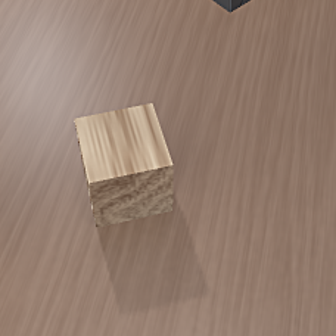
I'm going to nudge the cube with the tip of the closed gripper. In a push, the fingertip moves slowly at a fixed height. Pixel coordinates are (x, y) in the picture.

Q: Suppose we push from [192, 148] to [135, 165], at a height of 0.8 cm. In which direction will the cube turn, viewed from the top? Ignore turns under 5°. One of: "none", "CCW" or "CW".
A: CCW
